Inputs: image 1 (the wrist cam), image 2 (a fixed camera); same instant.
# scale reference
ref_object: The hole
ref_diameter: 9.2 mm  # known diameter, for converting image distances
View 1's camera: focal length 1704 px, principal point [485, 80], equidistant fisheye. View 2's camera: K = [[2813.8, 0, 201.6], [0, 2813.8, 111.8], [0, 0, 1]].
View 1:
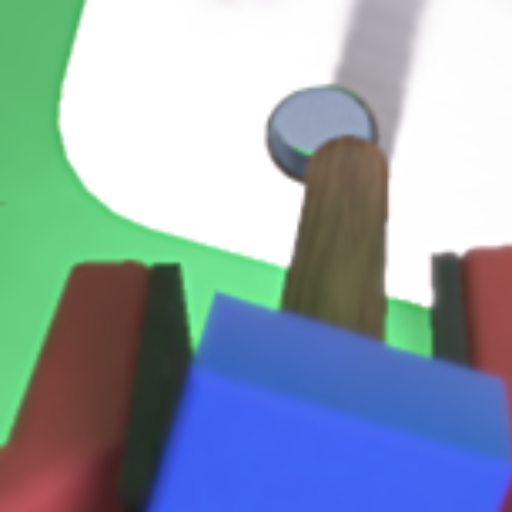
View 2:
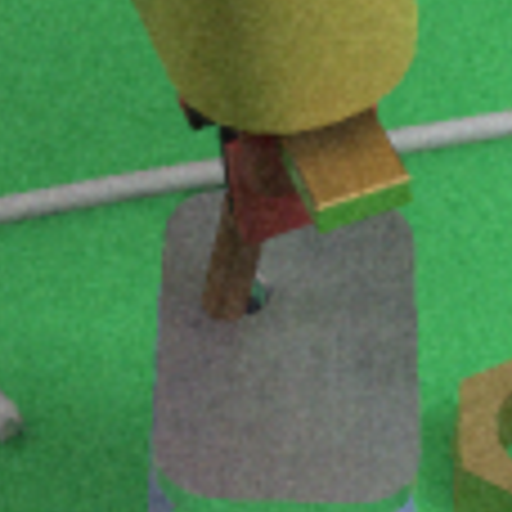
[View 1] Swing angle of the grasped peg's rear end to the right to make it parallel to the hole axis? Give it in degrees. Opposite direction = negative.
2
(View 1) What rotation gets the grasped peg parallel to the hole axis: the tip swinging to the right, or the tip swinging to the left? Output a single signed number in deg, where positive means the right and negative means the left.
-2
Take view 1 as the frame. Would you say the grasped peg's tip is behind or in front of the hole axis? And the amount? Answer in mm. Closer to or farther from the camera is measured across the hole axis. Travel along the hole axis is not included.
Behind, 3 mm
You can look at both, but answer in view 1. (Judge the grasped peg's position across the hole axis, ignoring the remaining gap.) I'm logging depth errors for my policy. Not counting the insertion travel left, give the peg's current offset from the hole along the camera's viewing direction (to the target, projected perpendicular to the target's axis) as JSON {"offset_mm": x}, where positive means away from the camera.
{"offset_mm": 3}
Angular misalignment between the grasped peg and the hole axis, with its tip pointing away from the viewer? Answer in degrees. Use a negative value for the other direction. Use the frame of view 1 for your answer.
9
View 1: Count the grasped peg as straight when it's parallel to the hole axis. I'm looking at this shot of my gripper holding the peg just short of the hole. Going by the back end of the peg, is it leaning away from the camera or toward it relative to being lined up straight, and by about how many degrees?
Toward the camera, 9°
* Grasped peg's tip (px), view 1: [348, 177]
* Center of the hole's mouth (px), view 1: [320, 137]
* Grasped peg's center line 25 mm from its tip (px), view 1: [337, 277]
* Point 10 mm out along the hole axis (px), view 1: [317, 188]
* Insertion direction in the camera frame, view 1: [-0.06, -0.40, 0.92]
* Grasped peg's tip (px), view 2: [224, 304]
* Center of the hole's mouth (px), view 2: [240, 291]
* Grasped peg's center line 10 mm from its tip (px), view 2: [233, 263]
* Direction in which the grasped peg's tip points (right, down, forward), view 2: [-0.16, 0.73, 0.67]
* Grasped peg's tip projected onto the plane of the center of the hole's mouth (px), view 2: [224, 307]
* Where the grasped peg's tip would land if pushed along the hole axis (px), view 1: [348, 173]
